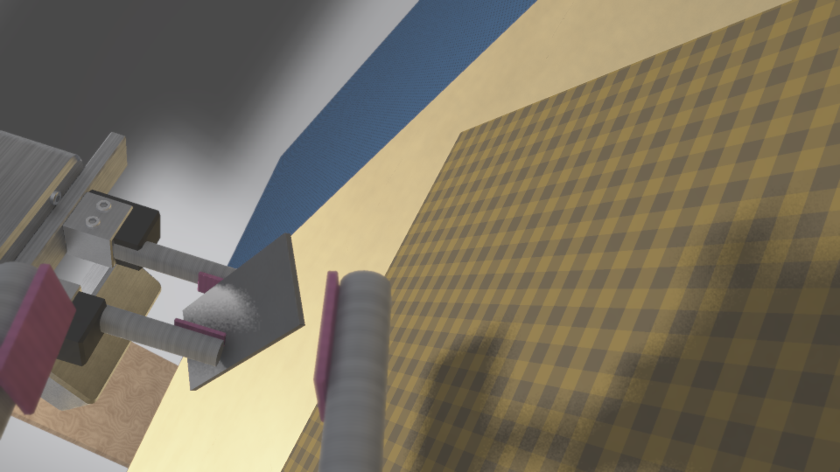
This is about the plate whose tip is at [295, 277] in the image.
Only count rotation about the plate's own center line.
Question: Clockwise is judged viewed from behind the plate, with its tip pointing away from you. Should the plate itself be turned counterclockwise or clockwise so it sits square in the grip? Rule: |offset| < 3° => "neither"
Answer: Counterclockwise
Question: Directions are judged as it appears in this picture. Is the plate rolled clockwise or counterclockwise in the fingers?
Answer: Counterclockwise
